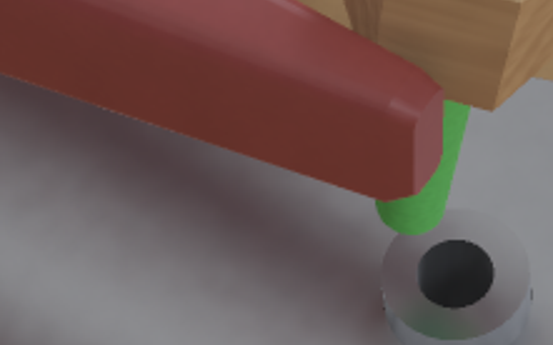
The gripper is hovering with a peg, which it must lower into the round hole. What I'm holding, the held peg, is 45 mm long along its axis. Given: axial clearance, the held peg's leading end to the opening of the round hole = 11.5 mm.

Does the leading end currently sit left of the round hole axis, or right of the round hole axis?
Left

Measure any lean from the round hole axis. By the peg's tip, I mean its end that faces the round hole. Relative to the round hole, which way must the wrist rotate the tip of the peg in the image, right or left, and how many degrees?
Right, 9 degrees

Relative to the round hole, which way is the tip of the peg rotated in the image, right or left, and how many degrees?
Left, 9 degrees

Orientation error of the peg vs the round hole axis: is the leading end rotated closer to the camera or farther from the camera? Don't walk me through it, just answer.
Farther

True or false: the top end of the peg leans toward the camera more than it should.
True
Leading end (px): (410, 203)
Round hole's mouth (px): (455, 273)
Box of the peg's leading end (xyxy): [375, 172, 444, 234]
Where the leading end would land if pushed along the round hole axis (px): (418, 271)
